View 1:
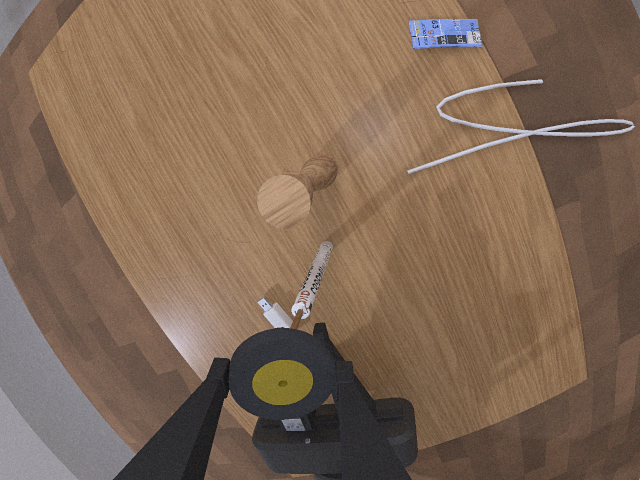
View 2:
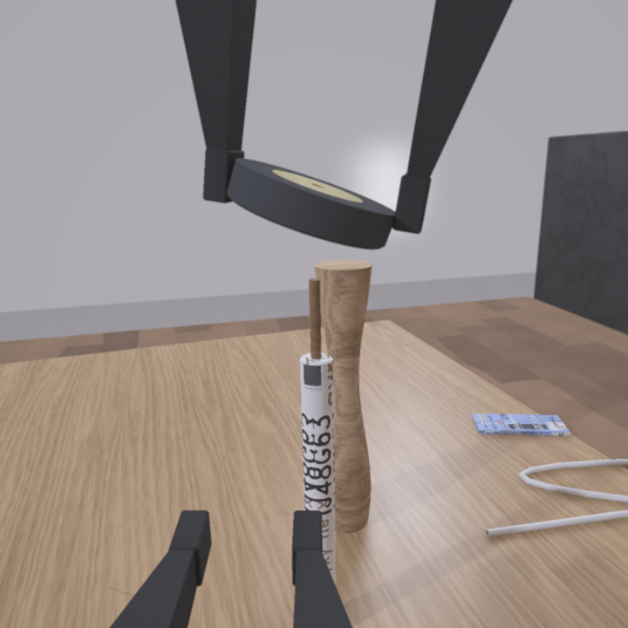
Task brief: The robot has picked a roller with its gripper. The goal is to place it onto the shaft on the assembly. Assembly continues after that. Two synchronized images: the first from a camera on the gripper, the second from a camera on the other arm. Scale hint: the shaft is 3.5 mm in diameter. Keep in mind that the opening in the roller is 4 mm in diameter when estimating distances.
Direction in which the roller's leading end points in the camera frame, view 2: [-0.31, 0.90, 0.31]
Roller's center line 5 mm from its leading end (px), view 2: [312, 203]
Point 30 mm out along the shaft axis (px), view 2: [312, 177]
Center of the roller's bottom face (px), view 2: [306, 219]
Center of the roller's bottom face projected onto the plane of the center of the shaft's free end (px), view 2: [308, 283]
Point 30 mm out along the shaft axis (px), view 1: [274, 376]
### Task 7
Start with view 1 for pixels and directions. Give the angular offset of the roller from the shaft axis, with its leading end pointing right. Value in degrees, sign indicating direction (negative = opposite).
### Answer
-18.2
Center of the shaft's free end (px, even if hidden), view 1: [290, 337]
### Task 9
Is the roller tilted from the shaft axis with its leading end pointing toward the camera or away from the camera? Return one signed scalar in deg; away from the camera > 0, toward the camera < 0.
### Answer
8.3
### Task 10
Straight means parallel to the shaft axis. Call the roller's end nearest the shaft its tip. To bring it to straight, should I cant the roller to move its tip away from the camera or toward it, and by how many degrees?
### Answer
Tip toward the camera, 8.3°
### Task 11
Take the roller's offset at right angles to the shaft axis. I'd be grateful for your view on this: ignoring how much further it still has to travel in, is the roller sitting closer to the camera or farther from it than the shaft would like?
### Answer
farther
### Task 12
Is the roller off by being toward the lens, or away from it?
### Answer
Away from the lens, 5.7 mm.
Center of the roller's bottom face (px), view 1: [280, 369]
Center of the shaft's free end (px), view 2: [314, 279]
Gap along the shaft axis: 18.5 mm
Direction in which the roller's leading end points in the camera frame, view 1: [-0.19, -0.29, 0.94]
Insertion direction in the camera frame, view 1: [0.15, -0.32, 0.94]
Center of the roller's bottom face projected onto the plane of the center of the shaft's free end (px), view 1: [289, 346]
